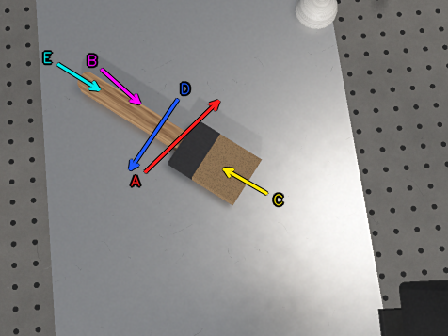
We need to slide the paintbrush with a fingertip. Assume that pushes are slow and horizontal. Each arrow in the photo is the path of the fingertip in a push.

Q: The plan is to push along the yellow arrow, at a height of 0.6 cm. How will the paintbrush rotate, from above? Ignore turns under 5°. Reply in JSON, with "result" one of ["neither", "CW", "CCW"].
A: {"result": "neither"}

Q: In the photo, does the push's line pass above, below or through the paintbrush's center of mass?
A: Through it

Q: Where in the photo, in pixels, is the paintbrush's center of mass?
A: [180, 141]

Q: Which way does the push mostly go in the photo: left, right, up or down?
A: left

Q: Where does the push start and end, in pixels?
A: From [266, 193] to [224, 169]
